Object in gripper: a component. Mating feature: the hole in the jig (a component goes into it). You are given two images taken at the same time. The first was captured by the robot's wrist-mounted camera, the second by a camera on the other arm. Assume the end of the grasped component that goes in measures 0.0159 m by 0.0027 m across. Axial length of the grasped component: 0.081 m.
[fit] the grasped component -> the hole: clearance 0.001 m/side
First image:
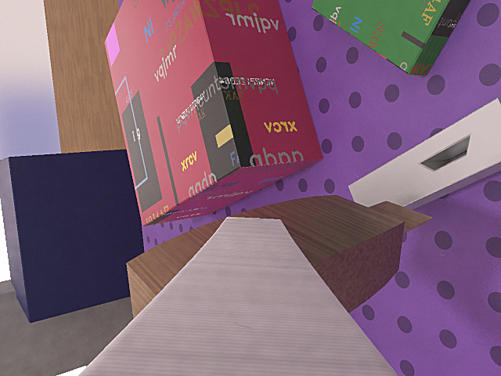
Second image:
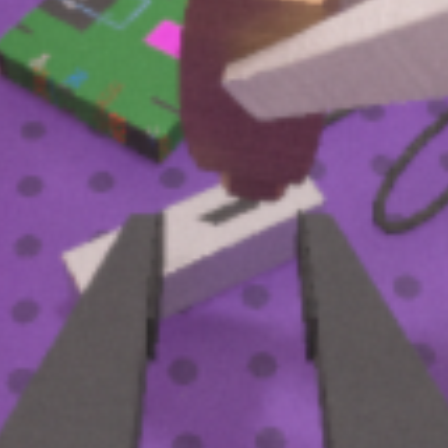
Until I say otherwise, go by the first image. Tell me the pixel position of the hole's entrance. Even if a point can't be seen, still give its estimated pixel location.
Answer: [445, 156]
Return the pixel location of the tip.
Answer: [408, 212]
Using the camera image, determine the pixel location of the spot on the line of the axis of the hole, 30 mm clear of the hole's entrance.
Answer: [388, 164]
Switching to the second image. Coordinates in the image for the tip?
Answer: [252, 195]
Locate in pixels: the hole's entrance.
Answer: [233, 208]
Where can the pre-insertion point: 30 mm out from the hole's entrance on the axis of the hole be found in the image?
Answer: [234, 136]
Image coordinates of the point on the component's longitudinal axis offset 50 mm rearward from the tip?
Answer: [258, 68]
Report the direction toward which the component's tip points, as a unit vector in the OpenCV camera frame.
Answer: [-0.01, 0.55, 0.84]
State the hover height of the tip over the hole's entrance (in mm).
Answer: 26.1 mm
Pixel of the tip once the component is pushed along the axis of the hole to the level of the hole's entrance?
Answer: [250, 256]
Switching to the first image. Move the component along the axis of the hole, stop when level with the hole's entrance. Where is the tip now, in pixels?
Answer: [456, 201]
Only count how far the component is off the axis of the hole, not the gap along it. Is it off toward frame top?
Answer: No
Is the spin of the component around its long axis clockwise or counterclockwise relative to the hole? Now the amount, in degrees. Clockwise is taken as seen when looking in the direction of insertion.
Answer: Clockwise, 39 degrees
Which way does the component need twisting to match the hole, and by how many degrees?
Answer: Counterclockwise, 39°
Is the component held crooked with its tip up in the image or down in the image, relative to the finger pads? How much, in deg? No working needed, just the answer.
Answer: Up, 5 degrees
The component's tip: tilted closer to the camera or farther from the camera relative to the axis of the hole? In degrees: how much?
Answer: Closer, 1 degree
